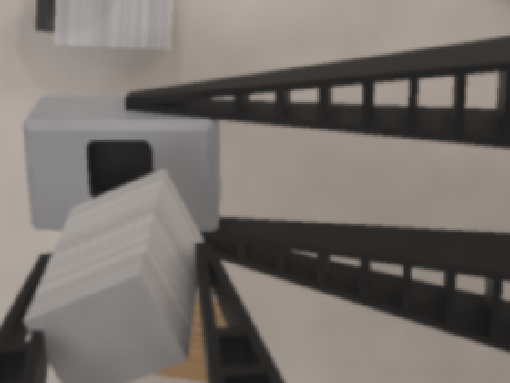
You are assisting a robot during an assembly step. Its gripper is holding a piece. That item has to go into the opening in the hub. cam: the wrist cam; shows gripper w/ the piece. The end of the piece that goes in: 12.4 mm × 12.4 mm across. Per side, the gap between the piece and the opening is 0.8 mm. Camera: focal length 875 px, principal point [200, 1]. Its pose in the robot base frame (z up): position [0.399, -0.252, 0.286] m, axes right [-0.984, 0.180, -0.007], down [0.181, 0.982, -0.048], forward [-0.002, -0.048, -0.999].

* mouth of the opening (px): [120, 171]
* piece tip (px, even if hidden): [141, 207]
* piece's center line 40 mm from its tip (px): [107, 333]
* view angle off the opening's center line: 28°
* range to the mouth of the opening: 19.8 cm
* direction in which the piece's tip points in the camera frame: [0.07, -0.26, 0.96]
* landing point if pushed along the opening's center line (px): [153, 164]

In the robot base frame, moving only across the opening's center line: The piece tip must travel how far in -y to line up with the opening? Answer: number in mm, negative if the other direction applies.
-0.3

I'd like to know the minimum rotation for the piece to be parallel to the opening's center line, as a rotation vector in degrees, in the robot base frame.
[0, 0, 0]

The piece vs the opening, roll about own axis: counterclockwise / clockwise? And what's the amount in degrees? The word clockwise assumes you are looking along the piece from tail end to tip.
counterclockwise, 25°

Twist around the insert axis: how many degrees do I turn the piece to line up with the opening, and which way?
25°, clockwise

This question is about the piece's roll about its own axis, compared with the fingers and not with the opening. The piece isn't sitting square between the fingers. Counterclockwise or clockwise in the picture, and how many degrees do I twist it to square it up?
Clockwise, 24°

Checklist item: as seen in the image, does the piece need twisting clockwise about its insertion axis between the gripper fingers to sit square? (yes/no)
Yes

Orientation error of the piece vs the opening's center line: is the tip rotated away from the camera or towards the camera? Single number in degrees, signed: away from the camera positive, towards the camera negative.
0

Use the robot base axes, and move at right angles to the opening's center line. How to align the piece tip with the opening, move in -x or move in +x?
+x

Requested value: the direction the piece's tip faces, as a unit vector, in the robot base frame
[-0.12, -0.29, -0.95]

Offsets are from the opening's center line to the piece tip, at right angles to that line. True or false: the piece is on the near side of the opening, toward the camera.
True

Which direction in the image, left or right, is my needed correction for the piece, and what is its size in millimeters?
Left, 6.5 mm
